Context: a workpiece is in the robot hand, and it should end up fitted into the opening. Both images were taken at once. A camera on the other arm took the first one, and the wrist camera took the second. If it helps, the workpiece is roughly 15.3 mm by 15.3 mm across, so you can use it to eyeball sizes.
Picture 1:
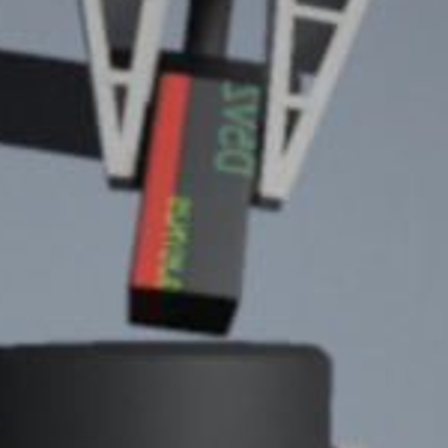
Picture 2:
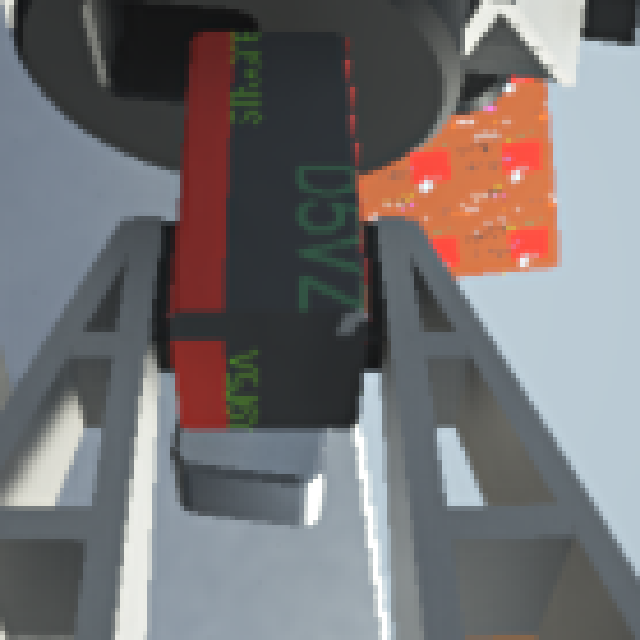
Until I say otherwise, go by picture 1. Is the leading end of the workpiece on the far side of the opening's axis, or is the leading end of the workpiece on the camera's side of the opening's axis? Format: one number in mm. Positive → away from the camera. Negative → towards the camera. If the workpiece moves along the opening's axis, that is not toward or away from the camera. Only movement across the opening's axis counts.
1.8

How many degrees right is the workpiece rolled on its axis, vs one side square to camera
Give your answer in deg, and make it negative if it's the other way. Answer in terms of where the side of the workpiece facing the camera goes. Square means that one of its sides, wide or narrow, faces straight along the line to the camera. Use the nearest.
1

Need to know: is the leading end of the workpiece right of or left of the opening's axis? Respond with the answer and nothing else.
right

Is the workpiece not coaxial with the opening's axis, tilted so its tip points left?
yes

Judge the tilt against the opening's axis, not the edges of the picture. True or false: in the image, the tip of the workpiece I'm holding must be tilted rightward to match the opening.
True

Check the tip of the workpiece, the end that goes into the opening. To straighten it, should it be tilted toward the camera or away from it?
Away from it

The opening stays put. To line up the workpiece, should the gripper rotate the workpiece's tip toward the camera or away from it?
Rotate the tip 19° away from the camera.
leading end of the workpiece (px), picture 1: [180, 312]
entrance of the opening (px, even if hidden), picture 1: [103, 346]
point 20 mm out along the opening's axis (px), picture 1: [102, 205]
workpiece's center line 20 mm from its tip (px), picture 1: [195, 193]
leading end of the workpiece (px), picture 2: [269, 94]
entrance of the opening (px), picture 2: [175, 56]
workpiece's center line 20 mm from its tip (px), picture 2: [269, 230]
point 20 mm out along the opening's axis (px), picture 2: [139, 221]
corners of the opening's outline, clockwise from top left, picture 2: [85, 0], [252, 14], [257, 108], [108, 93]
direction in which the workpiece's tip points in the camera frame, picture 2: [-0.01, -0.73, 0.69]
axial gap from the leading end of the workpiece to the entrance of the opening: 4.8 mm
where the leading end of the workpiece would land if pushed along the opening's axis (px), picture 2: [275, 56]
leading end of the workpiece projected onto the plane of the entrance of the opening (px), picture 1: [180, 346]

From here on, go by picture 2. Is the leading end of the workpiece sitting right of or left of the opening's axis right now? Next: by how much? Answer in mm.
10.3 mm right

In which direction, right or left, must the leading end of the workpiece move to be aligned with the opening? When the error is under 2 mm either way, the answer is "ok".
left
